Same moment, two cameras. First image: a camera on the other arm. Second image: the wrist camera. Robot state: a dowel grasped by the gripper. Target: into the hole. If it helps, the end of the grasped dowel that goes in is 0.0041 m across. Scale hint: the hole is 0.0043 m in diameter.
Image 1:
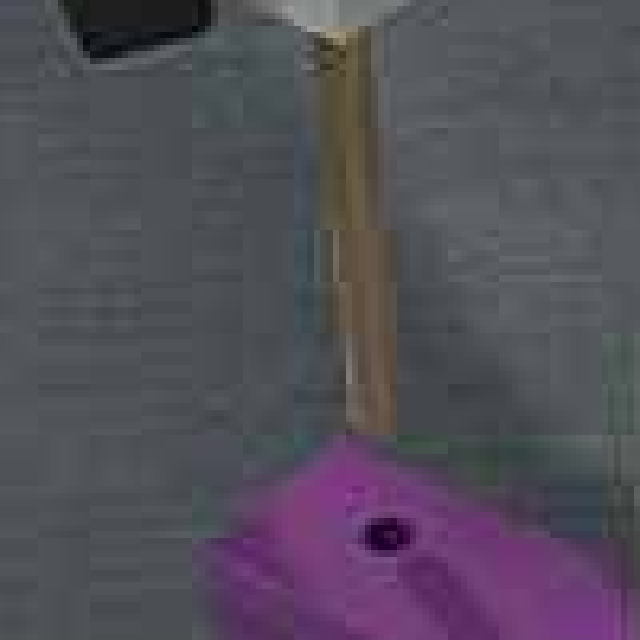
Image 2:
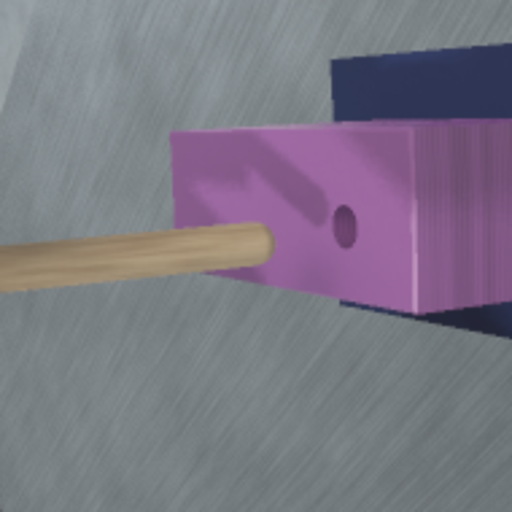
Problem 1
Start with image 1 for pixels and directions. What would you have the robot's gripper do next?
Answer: Shift the dowel 0.9 mm closer to the camera. Then push it straight in.
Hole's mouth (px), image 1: (388, 535)
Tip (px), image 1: (379, 436)
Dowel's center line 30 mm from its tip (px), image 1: (346, 92)
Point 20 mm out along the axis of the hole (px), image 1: (366, 323)
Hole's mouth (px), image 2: (344, 226)
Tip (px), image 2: (272, 241)
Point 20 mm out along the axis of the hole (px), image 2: (167, 243)
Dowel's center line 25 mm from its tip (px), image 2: (28, 266)
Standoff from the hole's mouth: 8.9 mm
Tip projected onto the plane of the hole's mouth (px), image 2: (348, 234)
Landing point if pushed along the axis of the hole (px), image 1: (388, 528)
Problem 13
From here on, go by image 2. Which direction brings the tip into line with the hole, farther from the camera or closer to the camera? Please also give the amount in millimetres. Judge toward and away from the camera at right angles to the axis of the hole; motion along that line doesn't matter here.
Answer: Farther, 0.5 mm
